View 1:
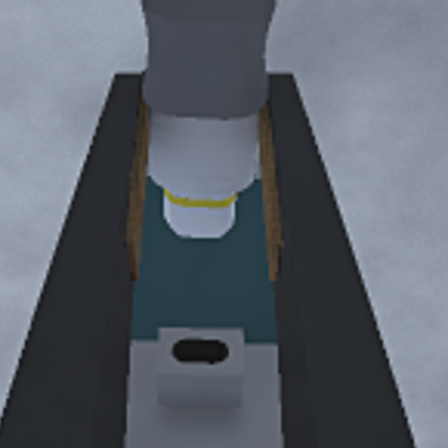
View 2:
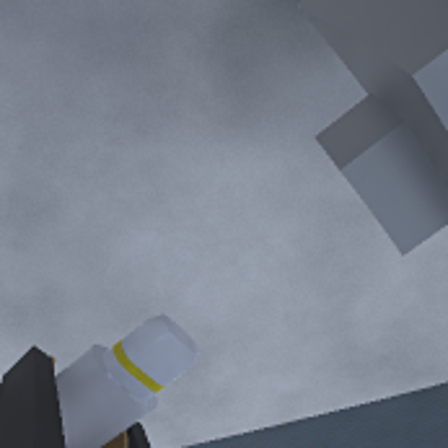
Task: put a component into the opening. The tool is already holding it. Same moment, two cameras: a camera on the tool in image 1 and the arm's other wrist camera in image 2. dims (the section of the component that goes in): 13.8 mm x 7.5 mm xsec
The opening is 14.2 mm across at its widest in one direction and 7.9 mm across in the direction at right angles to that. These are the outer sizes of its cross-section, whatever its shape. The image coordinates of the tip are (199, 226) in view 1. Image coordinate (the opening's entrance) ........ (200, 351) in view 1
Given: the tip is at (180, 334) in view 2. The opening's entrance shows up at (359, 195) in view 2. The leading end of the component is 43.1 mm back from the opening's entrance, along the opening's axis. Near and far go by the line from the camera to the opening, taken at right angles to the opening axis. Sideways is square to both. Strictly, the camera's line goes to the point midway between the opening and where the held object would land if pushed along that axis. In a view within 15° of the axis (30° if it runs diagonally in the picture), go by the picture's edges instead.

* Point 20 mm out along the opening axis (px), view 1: (199, 296)
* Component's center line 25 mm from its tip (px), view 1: (203, 132)
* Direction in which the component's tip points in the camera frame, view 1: [-0.03, 0.80, 0.60]
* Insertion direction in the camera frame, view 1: [0.00, 0.85, 0.53]
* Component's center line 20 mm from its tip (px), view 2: (106, 391)
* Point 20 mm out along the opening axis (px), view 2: (273, 259)
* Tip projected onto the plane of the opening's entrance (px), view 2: (362, 200)
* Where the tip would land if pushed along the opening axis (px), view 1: (200, 356)
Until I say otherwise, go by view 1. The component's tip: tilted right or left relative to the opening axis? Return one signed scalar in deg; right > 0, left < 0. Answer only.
-2
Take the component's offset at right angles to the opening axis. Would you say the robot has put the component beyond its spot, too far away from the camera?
No
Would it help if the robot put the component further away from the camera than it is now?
Yes
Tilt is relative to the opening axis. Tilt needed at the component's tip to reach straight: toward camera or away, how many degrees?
Toward, 5°
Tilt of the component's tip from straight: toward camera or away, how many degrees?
Away, 5°
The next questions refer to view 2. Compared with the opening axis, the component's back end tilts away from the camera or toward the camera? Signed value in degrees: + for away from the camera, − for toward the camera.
-6
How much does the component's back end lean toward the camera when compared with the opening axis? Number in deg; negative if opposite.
6
